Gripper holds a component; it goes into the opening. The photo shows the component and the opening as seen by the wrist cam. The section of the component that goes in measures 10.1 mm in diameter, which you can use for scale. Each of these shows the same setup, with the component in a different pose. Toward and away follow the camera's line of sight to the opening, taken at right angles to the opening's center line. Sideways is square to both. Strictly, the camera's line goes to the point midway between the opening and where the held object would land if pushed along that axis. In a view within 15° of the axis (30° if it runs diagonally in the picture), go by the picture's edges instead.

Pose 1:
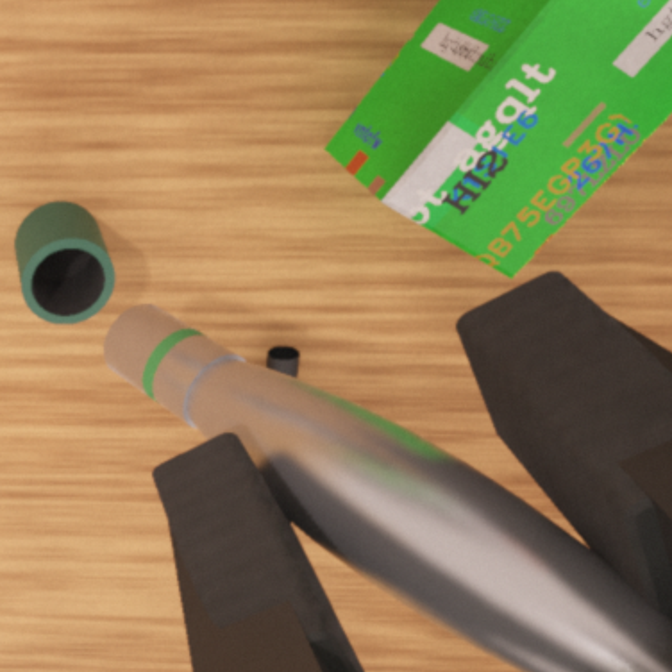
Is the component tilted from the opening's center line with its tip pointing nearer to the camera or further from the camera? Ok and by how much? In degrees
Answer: 12° nearer
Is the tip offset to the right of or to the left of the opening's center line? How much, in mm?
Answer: 6.1 mm right
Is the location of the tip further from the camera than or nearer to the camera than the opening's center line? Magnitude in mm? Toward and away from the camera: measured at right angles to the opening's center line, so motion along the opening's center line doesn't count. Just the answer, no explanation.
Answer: 4.3 mm further
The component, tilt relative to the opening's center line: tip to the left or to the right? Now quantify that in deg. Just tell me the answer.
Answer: 27° left

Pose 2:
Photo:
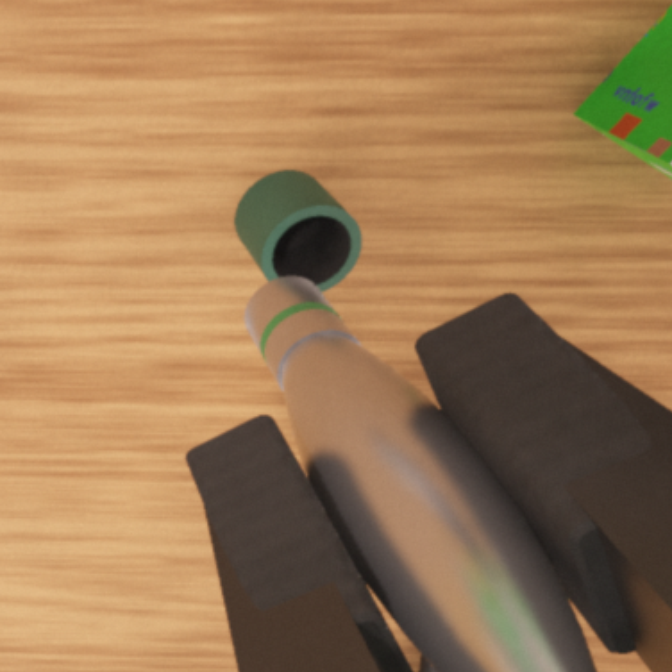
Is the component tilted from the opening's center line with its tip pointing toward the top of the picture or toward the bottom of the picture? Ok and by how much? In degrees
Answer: 0°
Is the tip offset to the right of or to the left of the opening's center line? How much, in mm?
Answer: 5.8 mm left
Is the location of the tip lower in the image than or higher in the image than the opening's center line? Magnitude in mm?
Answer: 4.2 mm lower
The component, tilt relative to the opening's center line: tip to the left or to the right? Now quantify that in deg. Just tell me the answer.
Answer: 0°

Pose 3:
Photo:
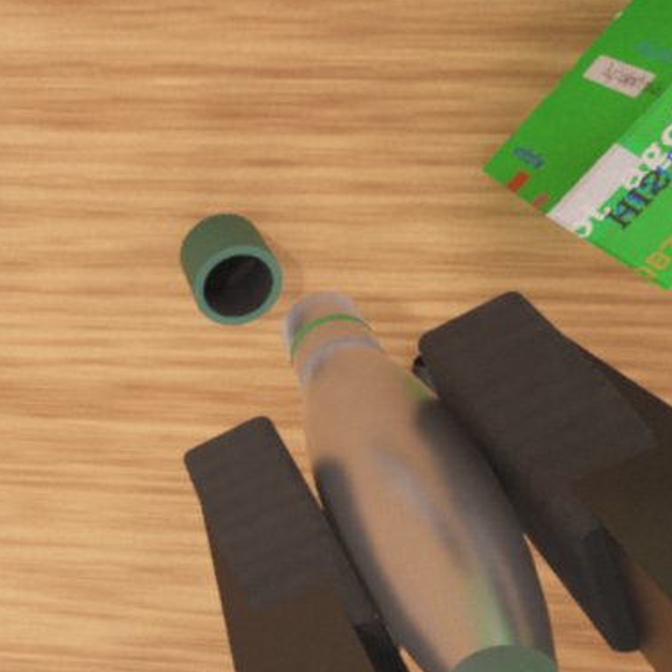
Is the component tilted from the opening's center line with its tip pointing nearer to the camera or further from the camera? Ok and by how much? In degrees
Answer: 5° further
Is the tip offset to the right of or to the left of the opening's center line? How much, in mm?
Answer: 6.8 mm right
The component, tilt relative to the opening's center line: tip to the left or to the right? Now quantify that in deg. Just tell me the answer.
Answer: 2° right

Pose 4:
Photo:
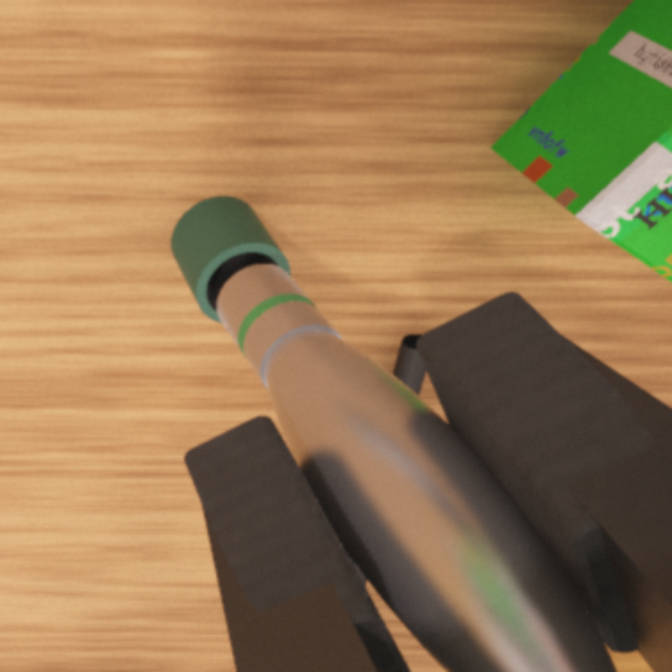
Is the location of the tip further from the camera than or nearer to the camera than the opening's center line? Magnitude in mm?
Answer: 5.4 mm nearer
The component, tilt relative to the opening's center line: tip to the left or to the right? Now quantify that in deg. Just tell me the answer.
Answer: 3° left

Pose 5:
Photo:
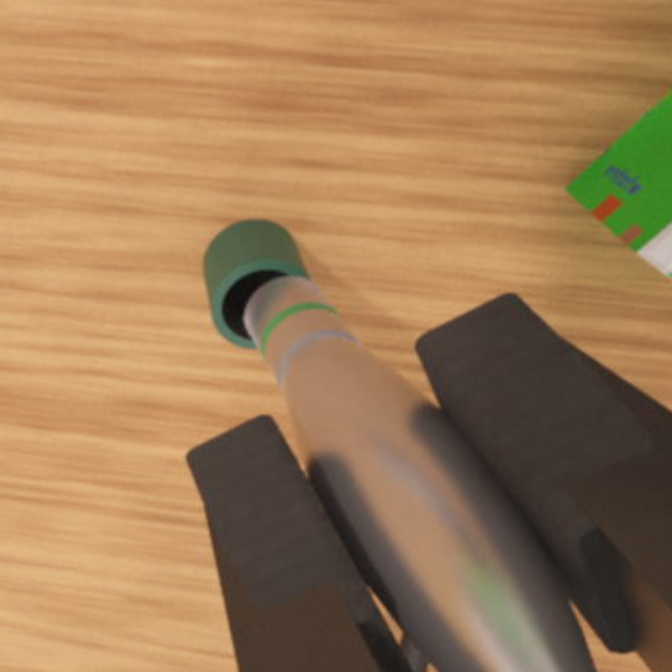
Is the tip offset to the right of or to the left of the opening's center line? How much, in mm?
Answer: 2.2 mm right
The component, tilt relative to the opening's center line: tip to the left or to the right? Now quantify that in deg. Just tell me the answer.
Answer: 8° left

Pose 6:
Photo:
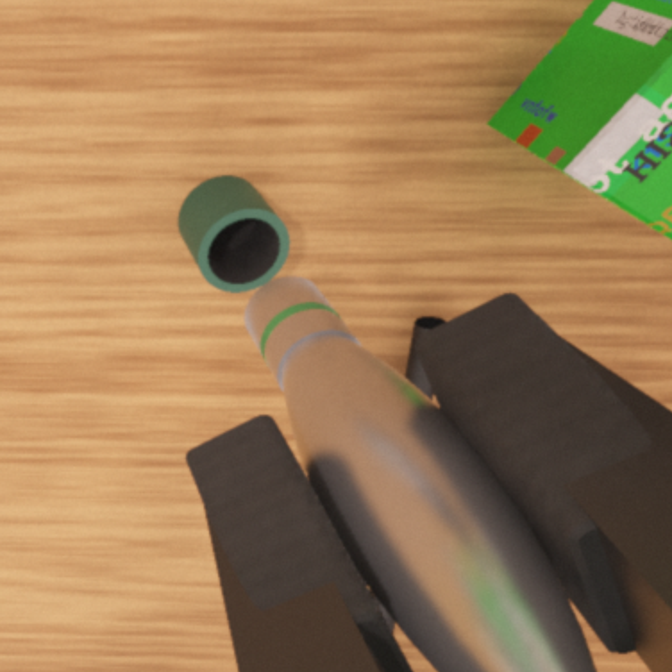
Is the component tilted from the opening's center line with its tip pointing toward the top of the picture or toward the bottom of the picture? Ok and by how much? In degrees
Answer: 0°
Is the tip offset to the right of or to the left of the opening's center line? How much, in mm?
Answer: 0.0 mm
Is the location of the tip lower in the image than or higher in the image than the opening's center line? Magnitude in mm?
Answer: 0.0 mm
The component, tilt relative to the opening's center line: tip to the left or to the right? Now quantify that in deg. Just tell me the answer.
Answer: 0°

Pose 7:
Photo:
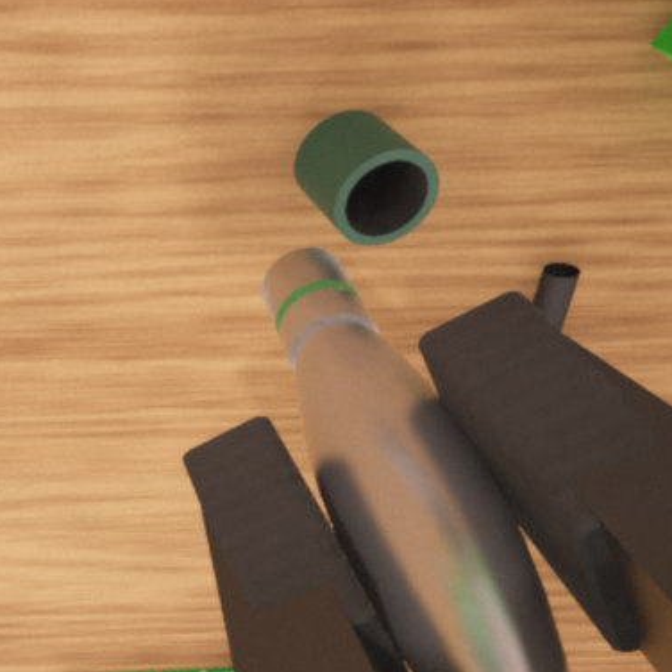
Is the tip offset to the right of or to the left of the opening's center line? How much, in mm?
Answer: 13.8 mm left
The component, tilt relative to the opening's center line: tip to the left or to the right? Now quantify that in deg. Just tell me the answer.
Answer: 6° right

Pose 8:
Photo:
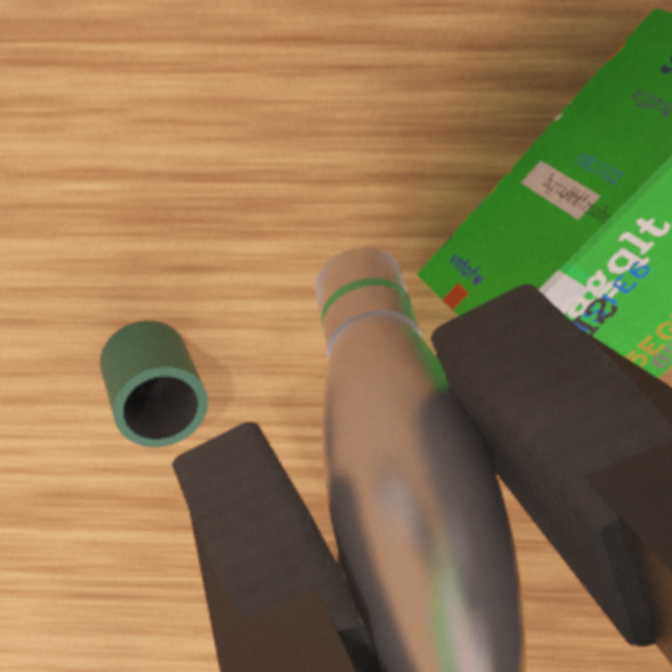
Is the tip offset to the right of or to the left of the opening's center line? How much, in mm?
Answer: 29.7 mm right
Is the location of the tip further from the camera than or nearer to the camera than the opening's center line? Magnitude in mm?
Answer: 3.9 mm nearer
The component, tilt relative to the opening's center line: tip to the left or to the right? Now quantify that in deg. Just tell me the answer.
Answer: 12° right
